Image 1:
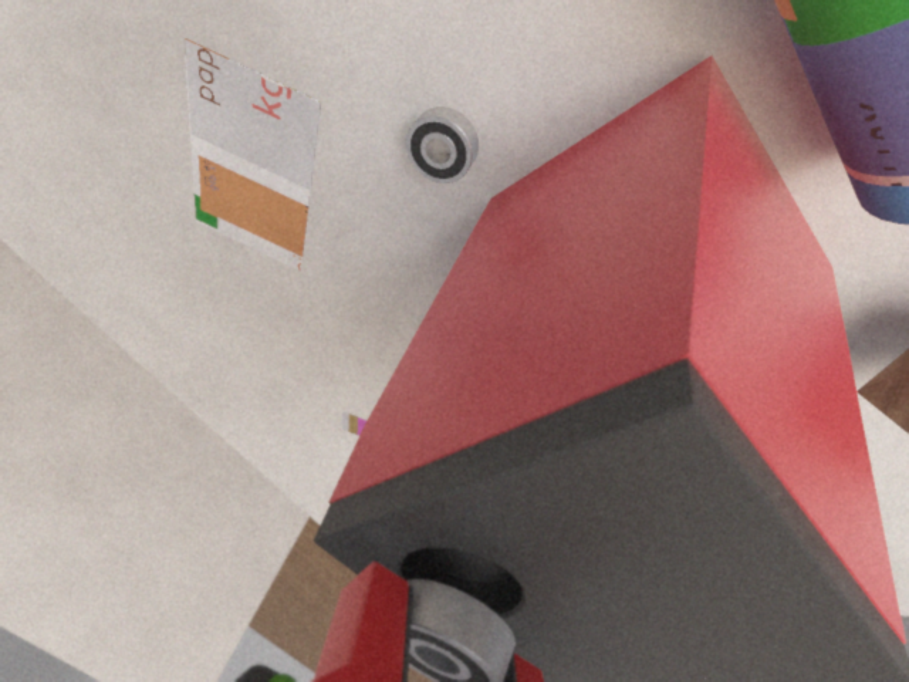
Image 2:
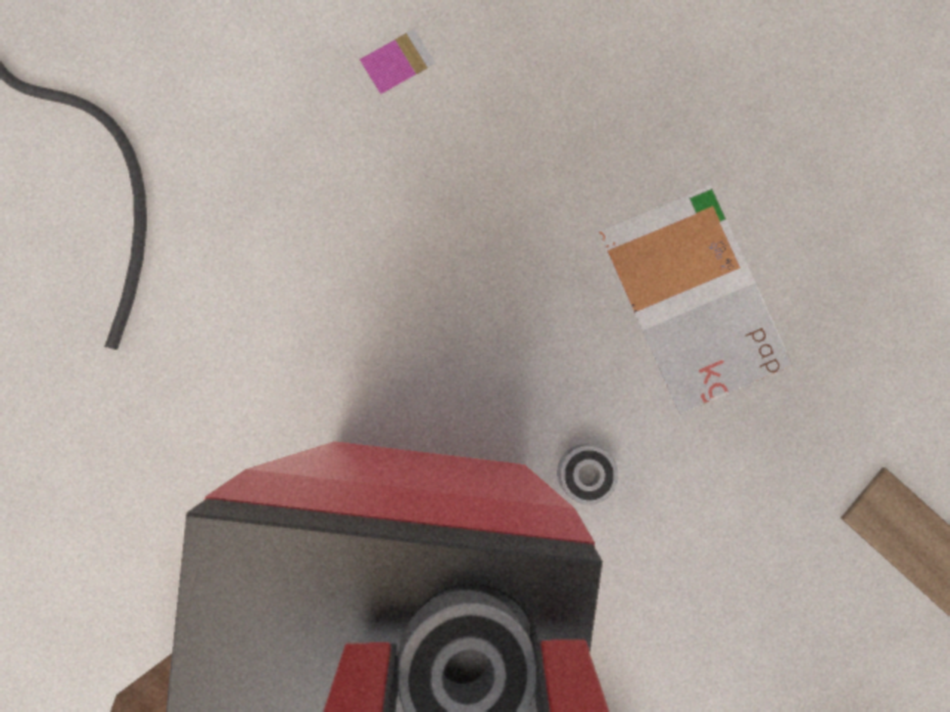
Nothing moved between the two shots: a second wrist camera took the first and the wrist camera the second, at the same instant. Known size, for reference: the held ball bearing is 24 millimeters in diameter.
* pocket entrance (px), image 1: (459, 586)
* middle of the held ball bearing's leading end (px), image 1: (454, 618)
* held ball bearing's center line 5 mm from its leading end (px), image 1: (444, 643)
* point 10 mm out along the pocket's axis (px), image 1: (447, 638)
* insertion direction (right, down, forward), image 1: [0.22, -0.62, 0.75]
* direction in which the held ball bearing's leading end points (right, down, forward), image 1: [0.39, -0.61, 0.69]
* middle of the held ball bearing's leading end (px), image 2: (463, 658)
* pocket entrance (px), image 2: (471, 648)
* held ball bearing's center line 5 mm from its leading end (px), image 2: (466, 669)
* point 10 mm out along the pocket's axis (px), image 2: (471, 679)
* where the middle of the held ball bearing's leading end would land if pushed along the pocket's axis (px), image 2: (463, 642)
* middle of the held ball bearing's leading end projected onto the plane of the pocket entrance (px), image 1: (460, 591)
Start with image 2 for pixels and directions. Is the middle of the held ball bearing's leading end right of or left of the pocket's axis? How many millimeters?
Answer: left, 1.5 mm
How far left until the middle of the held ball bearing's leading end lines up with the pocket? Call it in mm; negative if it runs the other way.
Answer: -1.5
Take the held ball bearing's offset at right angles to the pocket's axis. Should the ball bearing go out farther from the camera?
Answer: Yes
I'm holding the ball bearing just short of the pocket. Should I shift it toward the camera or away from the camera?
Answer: I should shift it away from the camera.
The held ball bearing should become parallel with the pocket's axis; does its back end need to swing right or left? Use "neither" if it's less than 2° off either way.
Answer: left
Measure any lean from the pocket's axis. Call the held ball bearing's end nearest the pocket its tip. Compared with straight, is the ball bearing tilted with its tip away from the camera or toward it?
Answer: It's tilted with its tip away from the camera.
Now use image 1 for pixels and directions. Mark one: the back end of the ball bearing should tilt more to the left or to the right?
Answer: right
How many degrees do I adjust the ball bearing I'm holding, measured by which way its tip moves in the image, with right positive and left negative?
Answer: -10.0°
